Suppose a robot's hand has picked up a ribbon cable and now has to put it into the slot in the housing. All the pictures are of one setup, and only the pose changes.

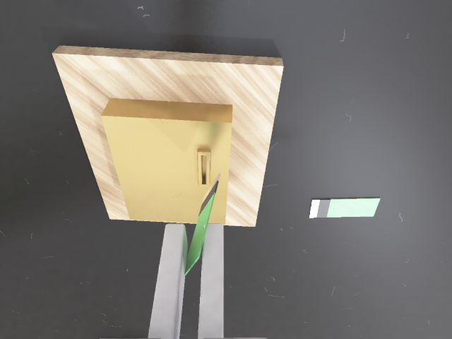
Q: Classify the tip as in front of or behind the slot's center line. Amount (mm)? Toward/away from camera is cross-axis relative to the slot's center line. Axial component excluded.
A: 2.6 mm in front

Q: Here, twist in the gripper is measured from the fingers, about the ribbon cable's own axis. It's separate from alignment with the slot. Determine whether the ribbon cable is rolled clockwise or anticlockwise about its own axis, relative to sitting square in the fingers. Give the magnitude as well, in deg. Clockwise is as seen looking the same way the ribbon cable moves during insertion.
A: 24° clockwise

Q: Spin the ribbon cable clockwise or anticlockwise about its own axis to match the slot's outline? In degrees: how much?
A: 22° anticlockwise

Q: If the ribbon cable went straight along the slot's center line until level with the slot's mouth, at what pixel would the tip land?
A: (213, 167)

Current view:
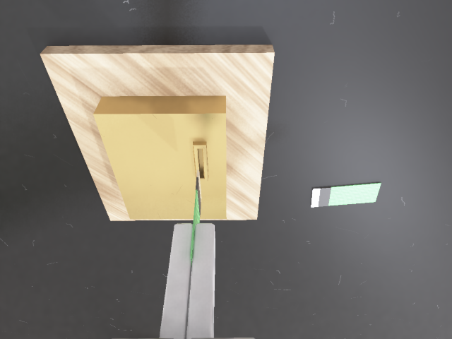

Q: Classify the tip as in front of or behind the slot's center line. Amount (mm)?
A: 0.0 mm

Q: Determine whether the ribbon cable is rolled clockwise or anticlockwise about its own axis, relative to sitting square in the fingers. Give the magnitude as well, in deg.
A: 0°

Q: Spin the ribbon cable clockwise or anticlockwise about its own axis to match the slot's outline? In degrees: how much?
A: 0°

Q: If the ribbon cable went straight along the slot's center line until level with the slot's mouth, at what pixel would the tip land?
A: (200, 164)

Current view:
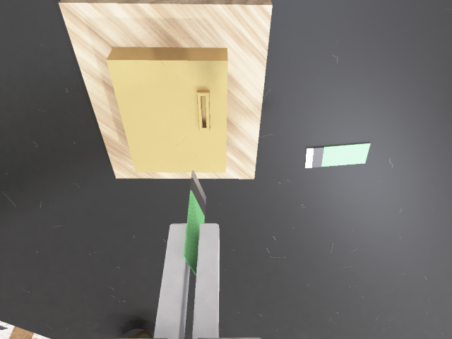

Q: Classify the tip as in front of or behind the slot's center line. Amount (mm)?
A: 8.8 mm behind

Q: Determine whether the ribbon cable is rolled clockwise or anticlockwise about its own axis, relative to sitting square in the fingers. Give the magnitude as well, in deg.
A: 14° anticlockwise

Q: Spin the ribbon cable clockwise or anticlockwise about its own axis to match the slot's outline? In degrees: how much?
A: 15° clockwise

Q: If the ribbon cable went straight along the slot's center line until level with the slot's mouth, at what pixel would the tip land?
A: (203, 128)

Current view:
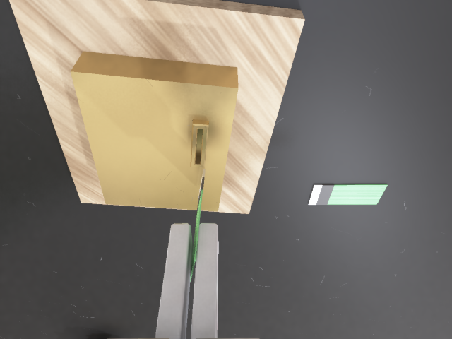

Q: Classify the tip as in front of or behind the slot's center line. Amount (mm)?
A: 18.1 mm behind

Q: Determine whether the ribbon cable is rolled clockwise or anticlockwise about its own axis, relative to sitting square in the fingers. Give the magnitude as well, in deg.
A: 10° clockwise

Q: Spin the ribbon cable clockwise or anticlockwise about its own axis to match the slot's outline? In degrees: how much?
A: 3° anticlockwise

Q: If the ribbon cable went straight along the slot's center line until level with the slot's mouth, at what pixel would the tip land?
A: (201, 182)

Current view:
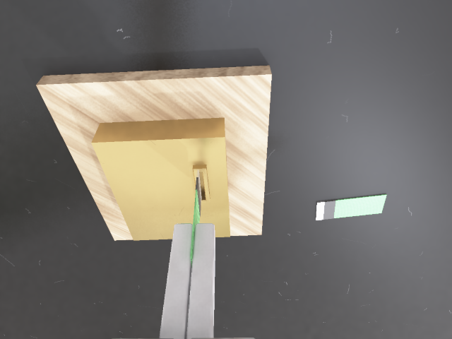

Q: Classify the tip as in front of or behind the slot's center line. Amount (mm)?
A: 5.6 mm in front

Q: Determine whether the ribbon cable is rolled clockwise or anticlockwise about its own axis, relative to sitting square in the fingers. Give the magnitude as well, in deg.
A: 0°

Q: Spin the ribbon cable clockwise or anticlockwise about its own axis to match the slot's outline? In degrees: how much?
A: 2° anticlockwise

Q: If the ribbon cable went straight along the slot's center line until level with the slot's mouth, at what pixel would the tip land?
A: (199, 177)
